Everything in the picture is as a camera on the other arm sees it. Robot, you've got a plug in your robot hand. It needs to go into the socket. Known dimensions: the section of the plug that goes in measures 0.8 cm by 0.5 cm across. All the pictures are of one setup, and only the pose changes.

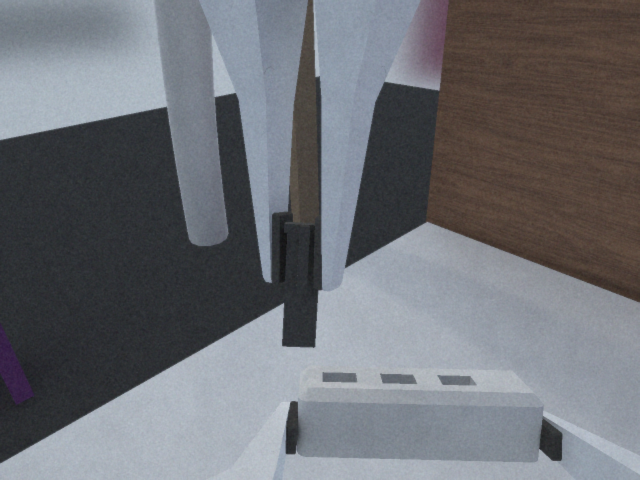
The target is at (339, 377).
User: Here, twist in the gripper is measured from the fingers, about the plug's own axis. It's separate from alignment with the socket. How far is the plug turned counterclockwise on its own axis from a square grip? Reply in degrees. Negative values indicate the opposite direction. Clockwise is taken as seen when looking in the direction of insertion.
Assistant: +30
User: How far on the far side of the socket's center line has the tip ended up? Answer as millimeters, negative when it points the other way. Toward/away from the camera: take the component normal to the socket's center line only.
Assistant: +2.0
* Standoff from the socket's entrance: 7.4 mm

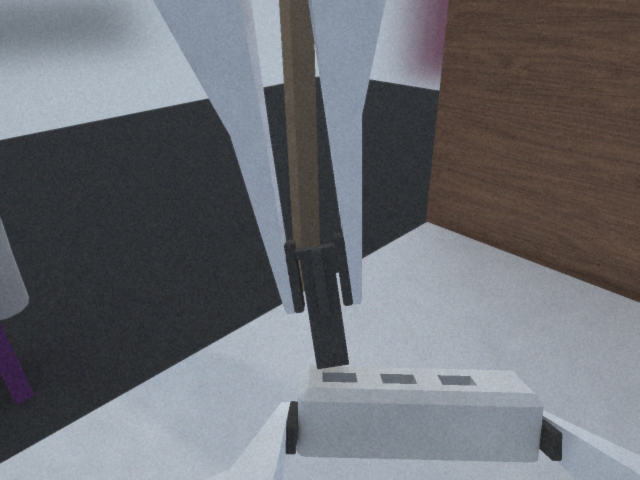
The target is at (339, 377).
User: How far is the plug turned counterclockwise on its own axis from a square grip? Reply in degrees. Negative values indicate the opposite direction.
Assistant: +2
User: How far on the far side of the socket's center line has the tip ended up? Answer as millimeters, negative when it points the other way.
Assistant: +3.1
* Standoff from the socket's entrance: 2.1 mm

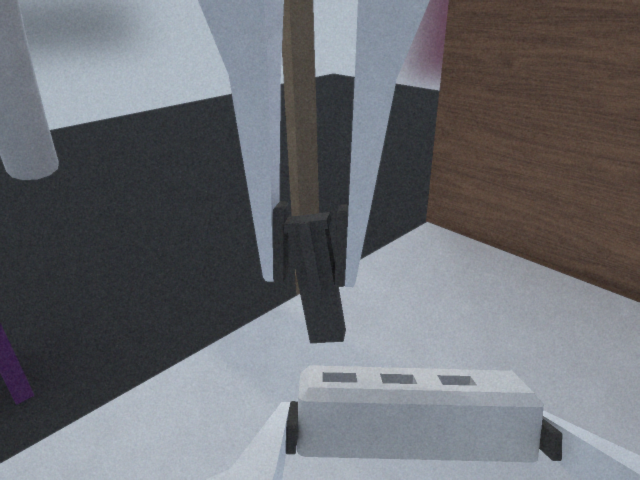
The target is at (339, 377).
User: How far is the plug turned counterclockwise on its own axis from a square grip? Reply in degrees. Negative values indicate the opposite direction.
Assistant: -3
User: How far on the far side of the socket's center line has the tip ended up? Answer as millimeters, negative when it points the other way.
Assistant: -2.2
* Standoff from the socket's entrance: 10.8 mm

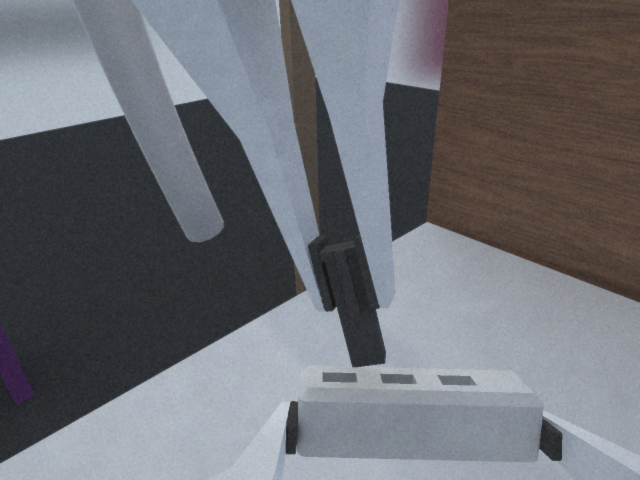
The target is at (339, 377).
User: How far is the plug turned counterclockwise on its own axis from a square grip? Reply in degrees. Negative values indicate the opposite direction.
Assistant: +13
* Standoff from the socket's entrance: 4.5 mm

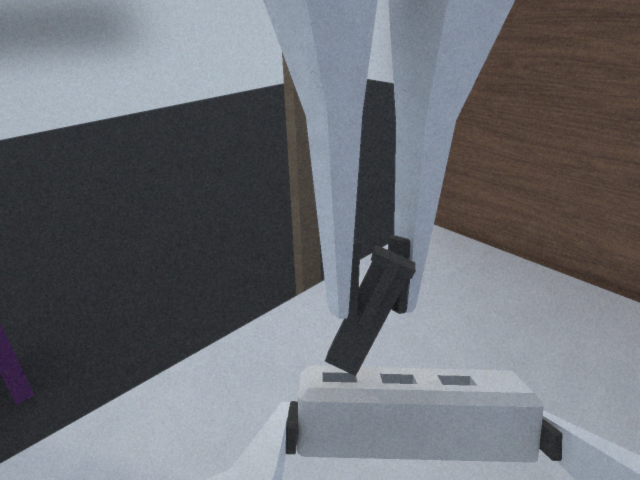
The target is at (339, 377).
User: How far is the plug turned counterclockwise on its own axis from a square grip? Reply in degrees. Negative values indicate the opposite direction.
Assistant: -32
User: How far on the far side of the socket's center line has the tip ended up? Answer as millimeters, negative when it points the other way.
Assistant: -2.3
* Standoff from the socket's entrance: 4.5 mm

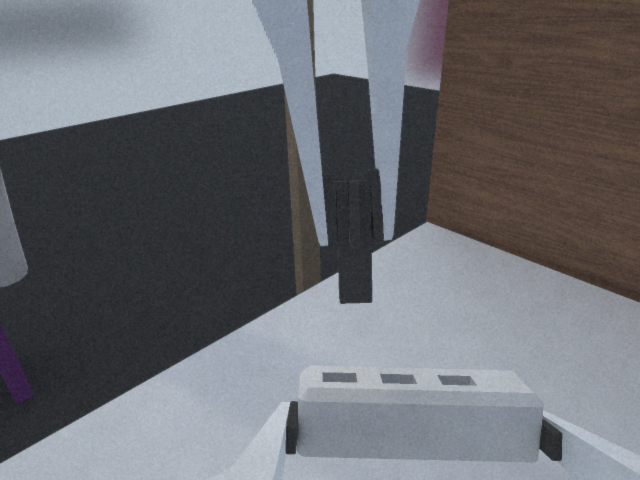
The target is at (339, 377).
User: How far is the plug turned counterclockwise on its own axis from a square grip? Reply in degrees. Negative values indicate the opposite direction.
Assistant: 0
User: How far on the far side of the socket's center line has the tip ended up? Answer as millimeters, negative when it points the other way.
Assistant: +5.5
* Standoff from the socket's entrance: 17.8 mm

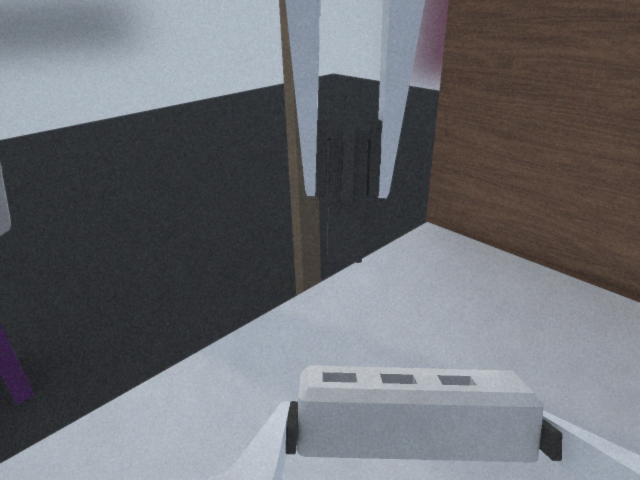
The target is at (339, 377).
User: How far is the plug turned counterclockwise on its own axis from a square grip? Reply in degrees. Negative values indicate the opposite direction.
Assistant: 0
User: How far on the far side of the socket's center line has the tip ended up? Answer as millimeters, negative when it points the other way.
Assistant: 0.0
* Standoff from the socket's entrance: 28.9 mm

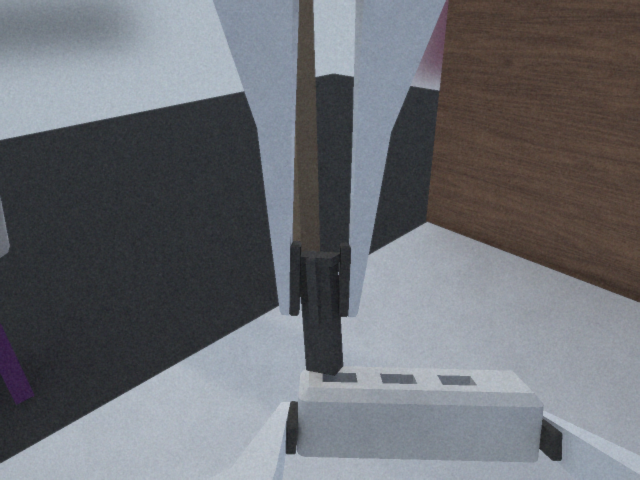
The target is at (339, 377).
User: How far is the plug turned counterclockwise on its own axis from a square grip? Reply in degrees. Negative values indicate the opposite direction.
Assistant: -26
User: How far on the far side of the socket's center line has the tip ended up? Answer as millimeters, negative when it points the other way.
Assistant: +3.1
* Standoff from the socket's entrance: 0.6 mm
